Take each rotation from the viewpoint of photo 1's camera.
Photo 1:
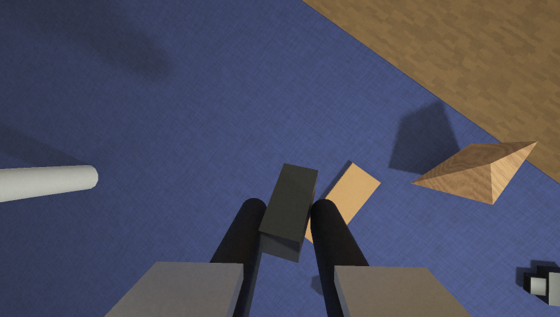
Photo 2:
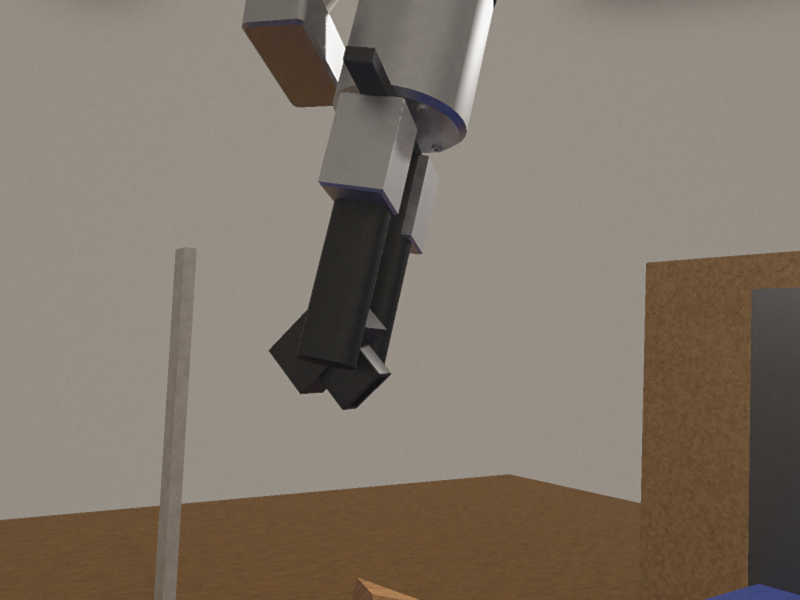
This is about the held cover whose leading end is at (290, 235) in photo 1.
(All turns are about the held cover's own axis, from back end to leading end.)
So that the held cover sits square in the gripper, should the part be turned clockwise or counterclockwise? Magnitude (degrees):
counterclockwise, 15°
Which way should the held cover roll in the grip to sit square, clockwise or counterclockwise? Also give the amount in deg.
counterclockwise, 15°
